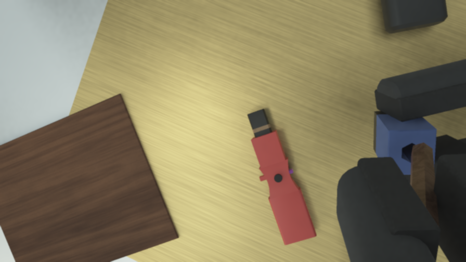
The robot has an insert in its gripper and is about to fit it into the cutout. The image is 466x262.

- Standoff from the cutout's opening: 8 mm
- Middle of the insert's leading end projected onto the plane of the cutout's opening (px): (415, 143)
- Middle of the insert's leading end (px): (421, 151)
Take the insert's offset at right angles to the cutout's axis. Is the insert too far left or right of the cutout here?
right
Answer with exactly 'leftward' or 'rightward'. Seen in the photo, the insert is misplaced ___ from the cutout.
rightward
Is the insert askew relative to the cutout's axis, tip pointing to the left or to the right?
Right
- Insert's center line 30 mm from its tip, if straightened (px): (453, 187)
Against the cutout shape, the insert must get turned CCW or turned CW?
CCW
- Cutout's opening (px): (411, 152)
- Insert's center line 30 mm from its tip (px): (422, 191)
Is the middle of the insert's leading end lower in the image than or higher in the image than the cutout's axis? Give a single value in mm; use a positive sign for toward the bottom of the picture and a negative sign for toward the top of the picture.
-4
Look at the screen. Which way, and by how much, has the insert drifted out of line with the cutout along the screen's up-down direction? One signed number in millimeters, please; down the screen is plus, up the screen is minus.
-4 mm
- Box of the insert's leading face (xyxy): [411, 142, 432, 160]
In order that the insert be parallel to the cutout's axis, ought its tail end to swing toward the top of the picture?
Yes
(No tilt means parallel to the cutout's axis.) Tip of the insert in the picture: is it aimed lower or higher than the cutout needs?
higher
